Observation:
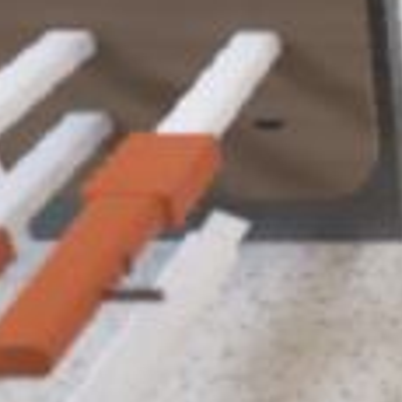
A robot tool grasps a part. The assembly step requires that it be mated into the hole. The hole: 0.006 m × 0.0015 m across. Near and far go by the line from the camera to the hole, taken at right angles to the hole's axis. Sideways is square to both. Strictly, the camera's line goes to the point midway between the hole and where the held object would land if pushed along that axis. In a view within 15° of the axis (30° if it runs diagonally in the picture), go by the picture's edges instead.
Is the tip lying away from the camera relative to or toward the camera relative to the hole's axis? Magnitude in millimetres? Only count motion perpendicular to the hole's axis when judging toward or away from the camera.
3 mm toward

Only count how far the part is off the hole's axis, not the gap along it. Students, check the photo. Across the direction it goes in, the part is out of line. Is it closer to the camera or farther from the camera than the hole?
Closer

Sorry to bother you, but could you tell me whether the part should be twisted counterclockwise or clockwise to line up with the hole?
Counterclockwise

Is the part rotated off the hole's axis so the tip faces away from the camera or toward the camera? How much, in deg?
1 degree toward

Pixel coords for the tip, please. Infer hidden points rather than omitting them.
(231, 219)

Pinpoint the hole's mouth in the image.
(269, 124)

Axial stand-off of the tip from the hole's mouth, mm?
29 mm

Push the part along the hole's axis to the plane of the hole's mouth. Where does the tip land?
(291, 118)
